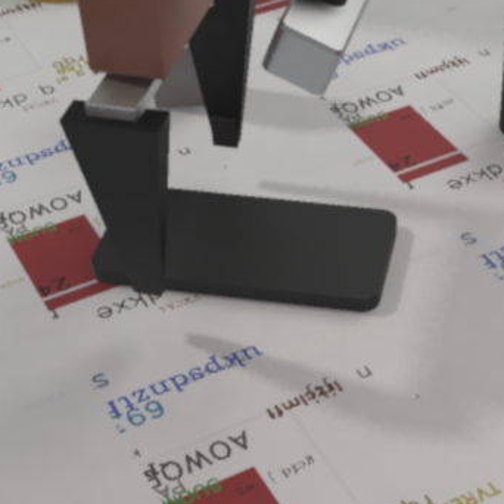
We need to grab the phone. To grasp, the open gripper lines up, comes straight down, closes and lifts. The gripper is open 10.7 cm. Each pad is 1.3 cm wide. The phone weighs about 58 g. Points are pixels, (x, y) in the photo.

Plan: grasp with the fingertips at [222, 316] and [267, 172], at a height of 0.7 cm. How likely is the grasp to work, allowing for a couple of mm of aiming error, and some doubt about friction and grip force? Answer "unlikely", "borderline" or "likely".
borderline
